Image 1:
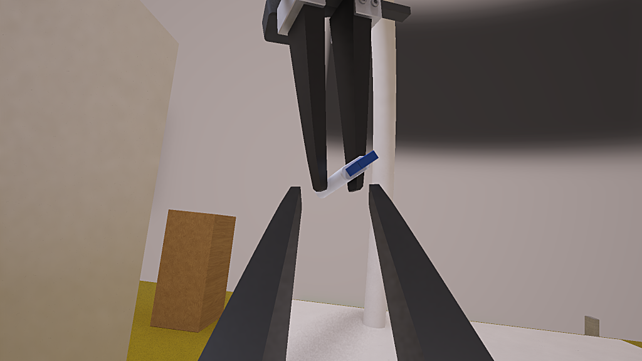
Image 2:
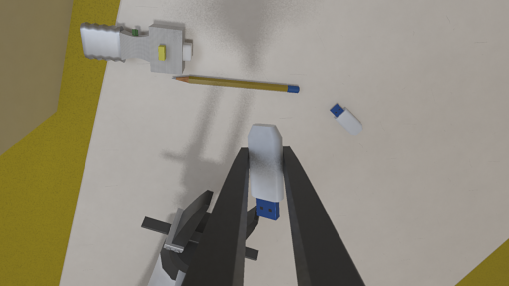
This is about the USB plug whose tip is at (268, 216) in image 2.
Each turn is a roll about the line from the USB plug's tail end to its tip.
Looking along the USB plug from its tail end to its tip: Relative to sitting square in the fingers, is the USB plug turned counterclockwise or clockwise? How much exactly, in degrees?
clockwise, 30°
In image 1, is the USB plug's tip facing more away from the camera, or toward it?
toward
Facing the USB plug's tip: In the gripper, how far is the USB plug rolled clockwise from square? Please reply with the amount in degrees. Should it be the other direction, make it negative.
-30
